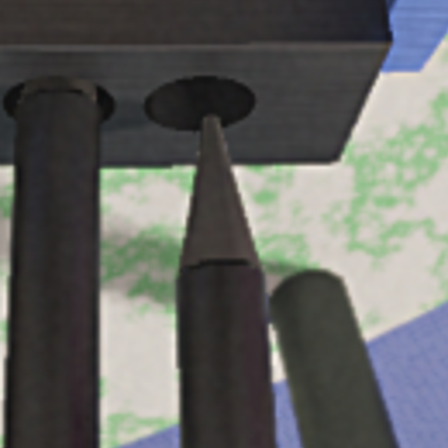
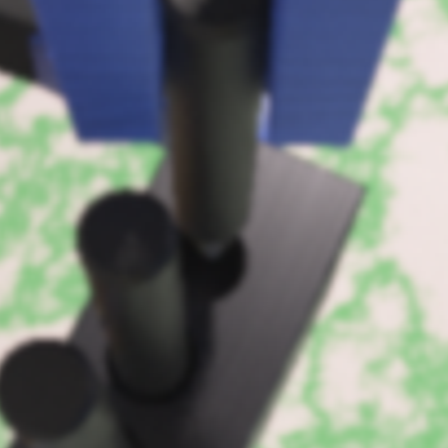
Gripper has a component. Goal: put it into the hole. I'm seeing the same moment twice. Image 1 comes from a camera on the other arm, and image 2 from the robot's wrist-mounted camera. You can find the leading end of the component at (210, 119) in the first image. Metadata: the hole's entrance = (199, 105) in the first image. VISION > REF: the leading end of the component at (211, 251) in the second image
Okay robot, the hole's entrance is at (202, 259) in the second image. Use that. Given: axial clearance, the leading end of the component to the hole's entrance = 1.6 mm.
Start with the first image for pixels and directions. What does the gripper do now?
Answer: It's lined up and straight, so slide it straight in.

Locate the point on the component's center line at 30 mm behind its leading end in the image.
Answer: (224, 356)

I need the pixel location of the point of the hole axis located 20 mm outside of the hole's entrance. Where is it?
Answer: (208, 257)

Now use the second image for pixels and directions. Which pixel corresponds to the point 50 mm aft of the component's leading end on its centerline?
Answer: (214, 123)

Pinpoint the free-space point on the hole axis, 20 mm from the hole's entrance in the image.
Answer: (202, 218)

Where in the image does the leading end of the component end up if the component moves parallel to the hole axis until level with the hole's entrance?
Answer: (211, 254)

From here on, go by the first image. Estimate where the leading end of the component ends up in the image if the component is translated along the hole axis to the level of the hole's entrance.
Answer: (209, 108)
